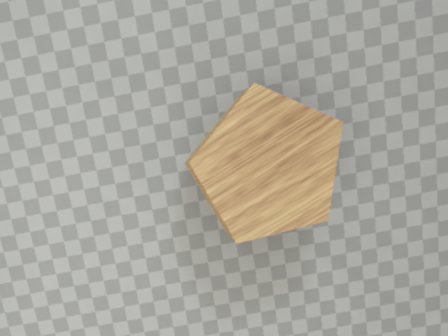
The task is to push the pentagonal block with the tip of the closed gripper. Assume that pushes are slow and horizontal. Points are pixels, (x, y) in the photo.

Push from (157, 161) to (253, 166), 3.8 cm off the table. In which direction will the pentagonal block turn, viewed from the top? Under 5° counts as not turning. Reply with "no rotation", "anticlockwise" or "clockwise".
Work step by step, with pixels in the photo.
In the photo, it goes mostly right.
The center of mass is at (261, 167). Projected to the push's height, it's at (268, 168).
The push's line passes through the center of mass.
Pushing right, through the center of mass, slides it with almost no turn.
Answer: no rotation
